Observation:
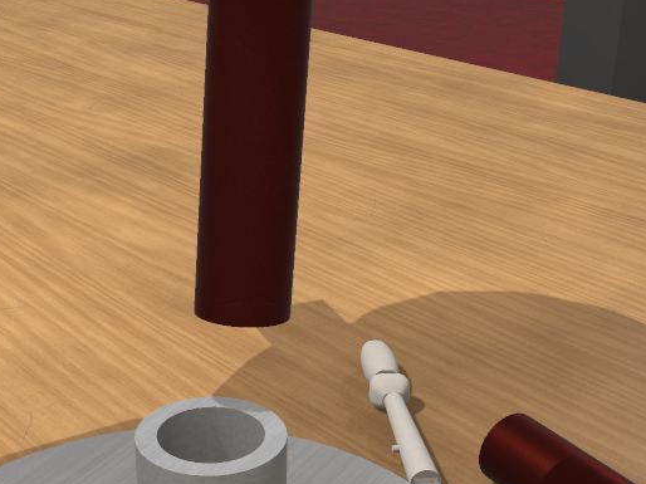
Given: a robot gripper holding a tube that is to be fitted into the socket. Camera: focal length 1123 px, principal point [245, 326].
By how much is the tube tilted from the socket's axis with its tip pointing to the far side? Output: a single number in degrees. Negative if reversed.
-8.9
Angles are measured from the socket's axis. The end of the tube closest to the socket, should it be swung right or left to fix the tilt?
It should be swung right.
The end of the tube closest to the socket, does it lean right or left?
It leans left.
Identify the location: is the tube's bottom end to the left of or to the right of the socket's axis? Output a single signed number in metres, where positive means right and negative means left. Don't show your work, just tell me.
0.0052
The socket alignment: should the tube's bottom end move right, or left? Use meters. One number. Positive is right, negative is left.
-0.0052
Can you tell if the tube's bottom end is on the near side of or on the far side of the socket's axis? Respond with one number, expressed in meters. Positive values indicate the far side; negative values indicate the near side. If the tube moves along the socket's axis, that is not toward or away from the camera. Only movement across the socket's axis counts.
0.0114
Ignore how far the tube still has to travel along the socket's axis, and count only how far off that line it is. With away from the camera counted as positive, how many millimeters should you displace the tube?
-11.4 mm
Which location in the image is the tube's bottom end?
[242, 313]
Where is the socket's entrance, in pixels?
[211, 433]
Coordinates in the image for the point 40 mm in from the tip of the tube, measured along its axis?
[257, 59]
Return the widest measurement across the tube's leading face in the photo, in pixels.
96 px
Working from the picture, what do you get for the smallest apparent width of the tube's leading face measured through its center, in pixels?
26 px
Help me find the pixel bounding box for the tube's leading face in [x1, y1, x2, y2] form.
[194, 300, 289, 327]
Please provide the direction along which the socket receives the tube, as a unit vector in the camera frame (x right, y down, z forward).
[0.01, 0.90, 0.43]
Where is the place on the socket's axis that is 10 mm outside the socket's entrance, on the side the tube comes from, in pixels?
[209, 377]
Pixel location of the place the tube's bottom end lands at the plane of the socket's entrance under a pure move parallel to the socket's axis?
[242, 398]
